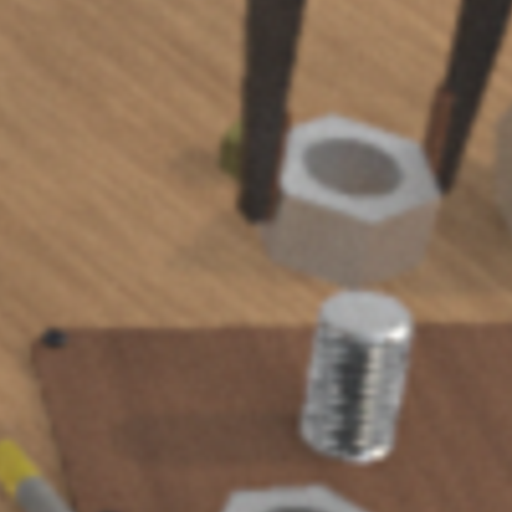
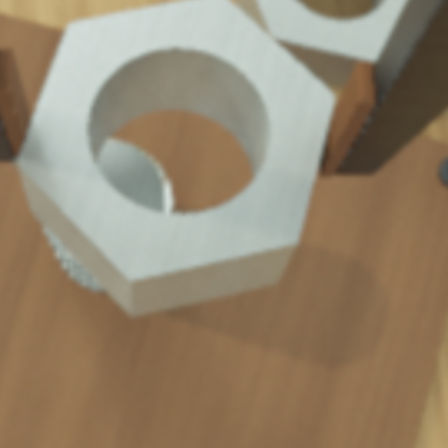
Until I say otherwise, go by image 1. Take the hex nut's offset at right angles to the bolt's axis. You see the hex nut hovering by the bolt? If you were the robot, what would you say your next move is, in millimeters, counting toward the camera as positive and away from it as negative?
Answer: -4 mm

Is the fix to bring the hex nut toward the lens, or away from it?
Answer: Away from the lens, 4 mm.

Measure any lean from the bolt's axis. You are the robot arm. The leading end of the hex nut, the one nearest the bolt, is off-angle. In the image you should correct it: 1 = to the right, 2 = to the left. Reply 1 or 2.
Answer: 1

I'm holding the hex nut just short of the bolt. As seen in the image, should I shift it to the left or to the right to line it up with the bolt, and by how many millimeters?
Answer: To the right, 9 mm

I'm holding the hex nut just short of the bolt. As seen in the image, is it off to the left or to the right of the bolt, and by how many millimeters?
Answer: To the left, 9 mm

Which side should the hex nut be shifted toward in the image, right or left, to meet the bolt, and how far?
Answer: Right, 9 mm

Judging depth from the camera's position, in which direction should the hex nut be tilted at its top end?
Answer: Away from the camera's position

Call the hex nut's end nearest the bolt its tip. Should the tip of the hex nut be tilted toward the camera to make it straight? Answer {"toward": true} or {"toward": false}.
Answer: {"toward": true}
